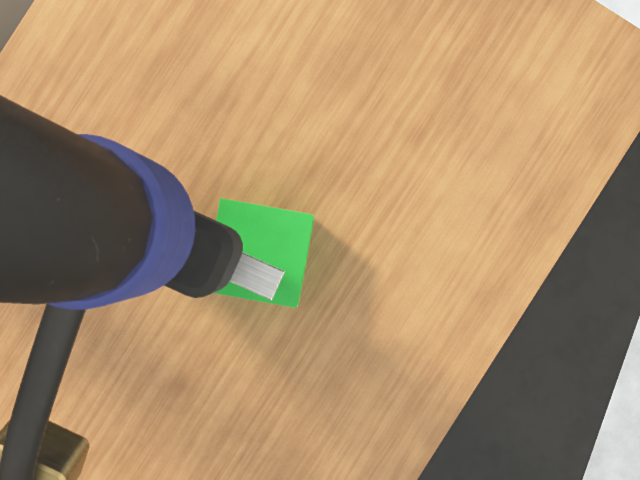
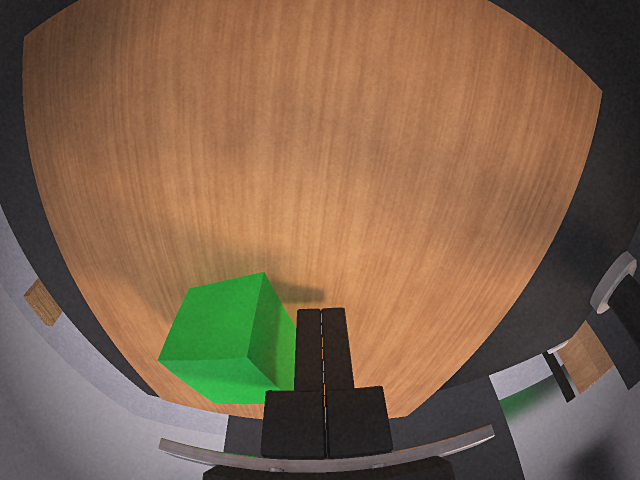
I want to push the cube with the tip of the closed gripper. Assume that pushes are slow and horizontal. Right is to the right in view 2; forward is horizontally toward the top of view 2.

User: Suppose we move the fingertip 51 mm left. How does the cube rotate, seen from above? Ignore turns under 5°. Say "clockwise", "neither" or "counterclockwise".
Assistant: counterclockwise

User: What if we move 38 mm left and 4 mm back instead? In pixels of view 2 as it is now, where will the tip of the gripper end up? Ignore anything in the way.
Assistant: (254, 317)
